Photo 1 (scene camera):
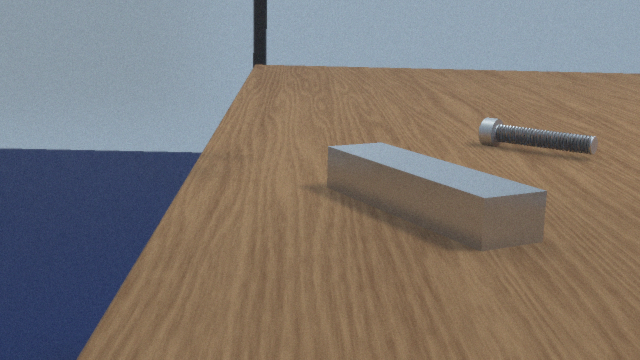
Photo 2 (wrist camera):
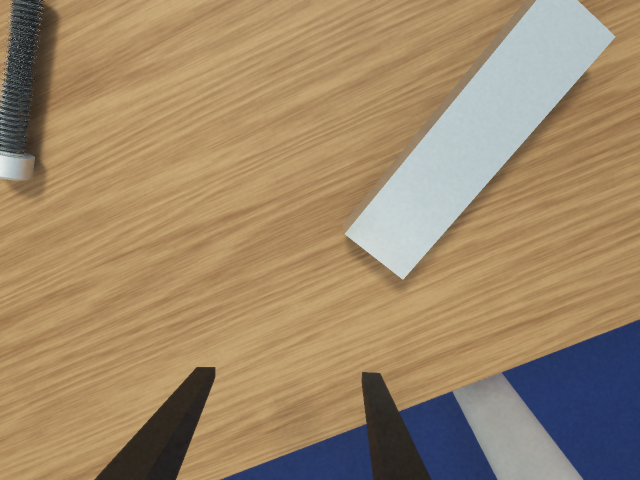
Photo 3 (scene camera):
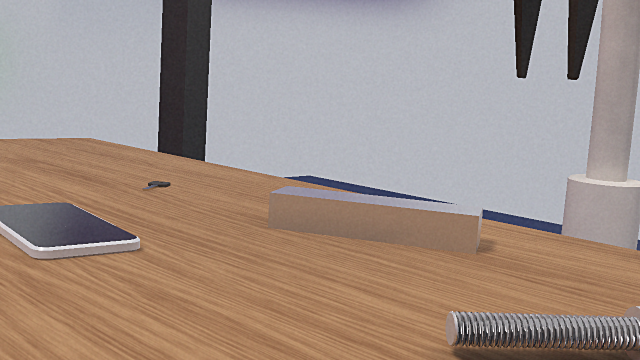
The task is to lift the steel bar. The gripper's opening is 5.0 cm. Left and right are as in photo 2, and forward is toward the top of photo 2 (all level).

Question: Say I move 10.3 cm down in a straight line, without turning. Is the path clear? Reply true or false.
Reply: true
